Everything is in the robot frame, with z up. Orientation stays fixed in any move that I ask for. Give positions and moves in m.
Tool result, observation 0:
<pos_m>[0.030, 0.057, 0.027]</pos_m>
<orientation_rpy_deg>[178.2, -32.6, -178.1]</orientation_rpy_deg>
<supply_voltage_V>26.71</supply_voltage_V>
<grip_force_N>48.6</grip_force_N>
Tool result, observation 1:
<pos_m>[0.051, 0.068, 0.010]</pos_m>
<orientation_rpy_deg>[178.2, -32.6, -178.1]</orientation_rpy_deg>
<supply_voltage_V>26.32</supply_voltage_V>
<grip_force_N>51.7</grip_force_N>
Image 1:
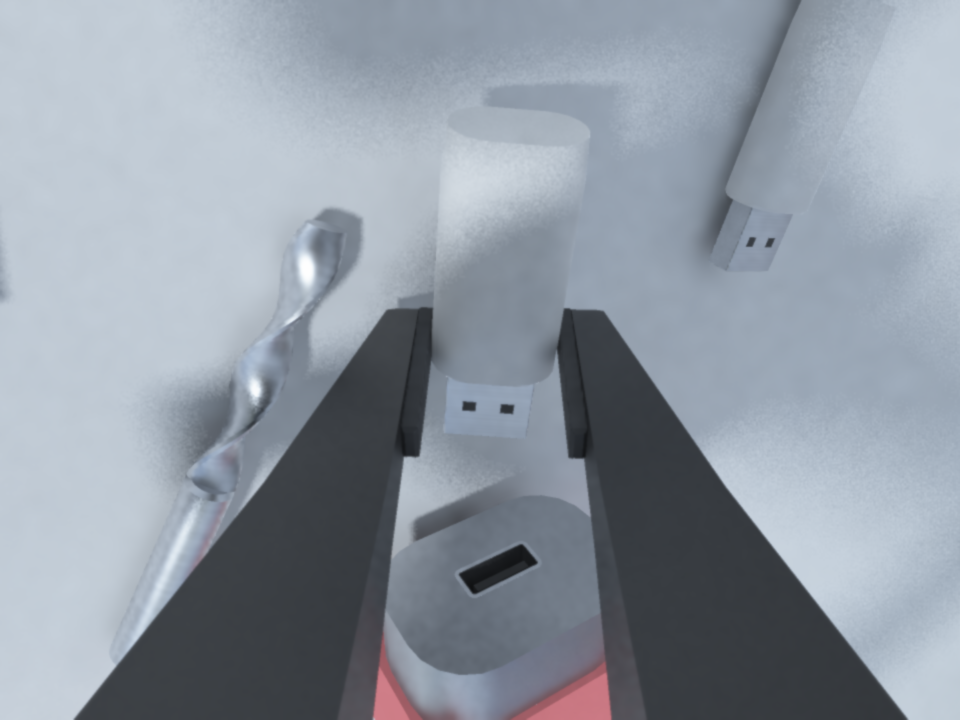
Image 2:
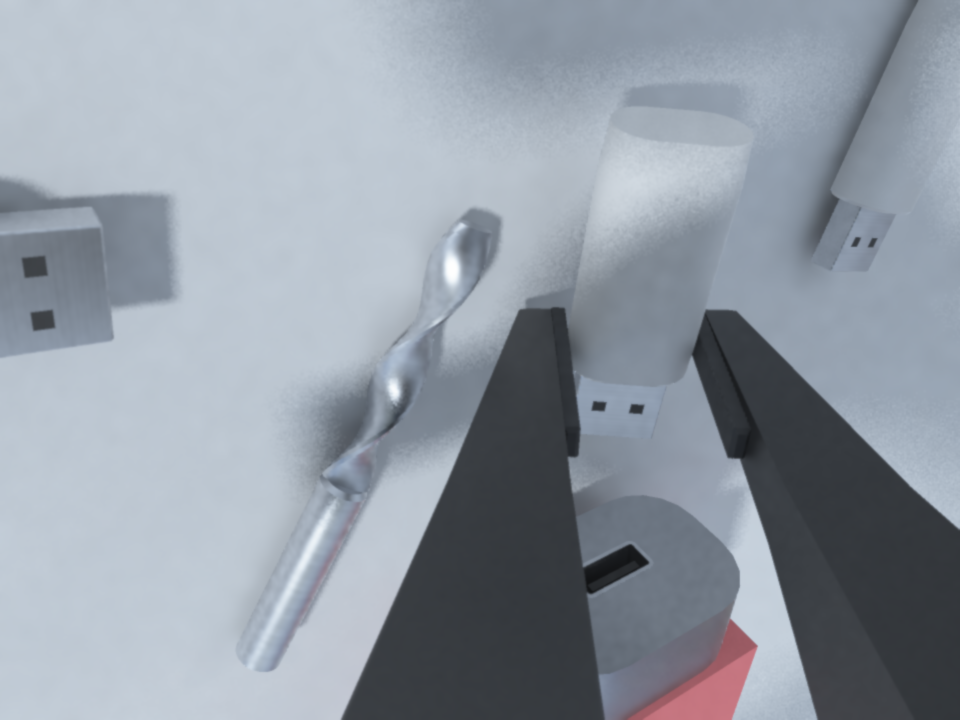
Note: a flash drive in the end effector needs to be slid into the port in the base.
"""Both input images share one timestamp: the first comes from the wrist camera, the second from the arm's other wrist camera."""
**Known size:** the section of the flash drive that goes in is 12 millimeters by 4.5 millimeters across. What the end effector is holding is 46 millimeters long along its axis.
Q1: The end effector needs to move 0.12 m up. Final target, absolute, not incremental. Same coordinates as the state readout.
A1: [0.051, 0.068, 0.130]
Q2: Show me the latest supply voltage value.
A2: 26.32 V
